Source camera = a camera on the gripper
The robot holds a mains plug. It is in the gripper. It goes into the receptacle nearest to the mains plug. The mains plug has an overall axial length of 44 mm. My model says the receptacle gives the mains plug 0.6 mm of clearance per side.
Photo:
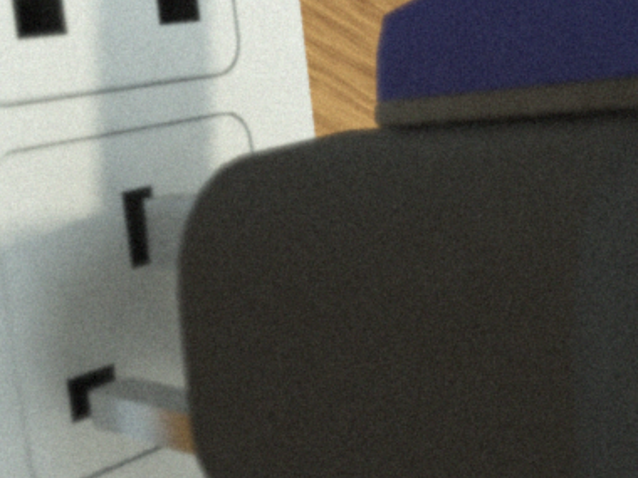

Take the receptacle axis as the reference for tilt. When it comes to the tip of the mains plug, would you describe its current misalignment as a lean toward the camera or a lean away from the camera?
Toward
